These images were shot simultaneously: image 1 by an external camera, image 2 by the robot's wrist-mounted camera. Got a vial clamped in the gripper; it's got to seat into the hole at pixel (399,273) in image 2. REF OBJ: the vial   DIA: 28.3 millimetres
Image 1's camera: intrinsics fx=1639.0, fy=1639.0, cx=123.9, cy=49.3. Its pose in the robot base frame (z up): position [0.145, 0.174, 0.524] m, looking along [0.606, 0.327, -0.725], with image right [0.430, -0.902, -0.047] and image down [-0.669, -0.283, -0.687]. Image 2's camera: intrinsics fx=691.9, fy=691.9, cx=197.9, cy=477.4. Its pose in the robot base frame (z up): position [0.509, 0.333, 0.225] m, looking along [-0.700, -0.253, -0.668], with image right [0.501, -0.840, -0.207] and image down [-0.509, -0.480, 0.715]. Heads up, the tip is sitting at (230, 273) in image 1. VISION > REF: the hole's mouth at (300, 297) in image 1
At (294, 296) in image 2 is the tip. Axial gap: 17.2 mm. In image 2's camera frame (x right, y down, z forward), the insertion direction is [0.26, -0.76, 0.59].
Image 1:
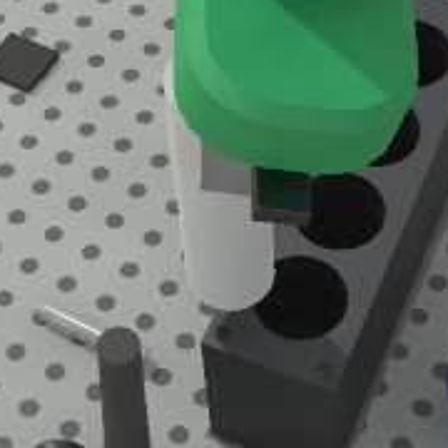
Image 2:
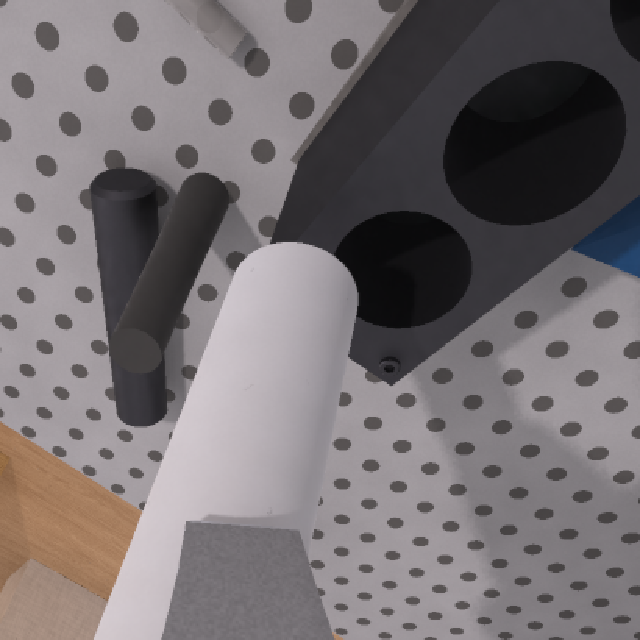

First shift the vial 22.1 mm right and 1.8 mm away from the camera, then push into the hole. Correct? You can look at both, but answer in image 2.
Yes. It's already straight, so go ahead.
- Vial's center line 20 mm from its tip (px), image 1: (228, 241)
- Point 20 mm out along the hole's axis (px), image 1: (299, 266)
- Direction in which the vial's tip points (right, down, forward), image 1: [0.09, 0.61, 0.79]
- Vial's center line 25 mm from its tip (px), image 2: (272, 372)
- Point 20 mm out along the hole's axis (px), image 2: (391, 328)
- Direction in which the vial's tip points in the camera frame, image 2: [0.26, -0.76, 0.59]
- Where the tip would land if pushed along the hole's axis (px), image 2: (306, 252)
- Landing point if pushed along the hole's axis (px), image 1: (232, 299)
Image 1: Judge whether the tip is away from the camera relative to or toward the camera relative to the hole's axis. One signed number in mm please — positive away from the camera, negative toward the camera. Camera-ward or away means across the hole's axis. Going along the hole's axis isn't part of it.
0.1
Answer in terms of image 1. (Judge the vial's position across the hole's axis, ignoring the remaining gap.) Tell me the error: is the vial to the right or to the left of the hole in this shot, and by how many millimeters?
To the left, 22.1 millimeters
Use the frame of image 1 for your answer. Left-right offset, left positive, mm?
22.1 mm
